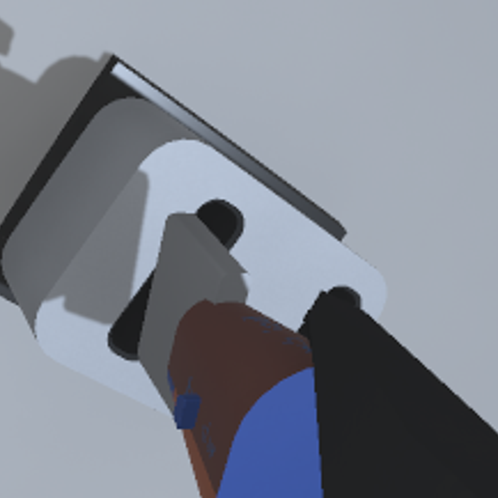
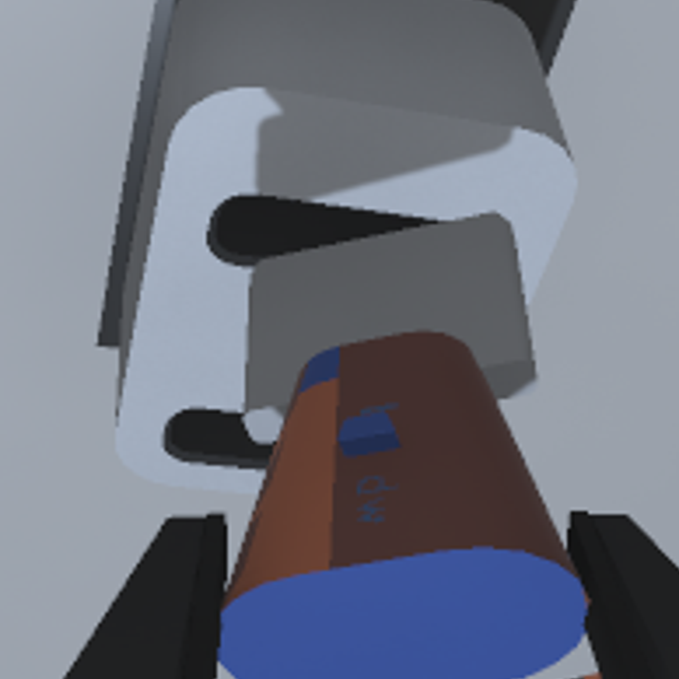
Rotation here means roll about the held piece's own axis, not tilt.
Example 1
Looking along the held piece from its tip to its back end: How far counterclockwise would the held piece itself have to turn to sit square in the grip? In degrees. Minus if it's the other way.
16
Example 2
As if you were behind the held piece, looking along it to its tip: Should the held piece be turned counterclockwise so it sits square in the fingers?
No
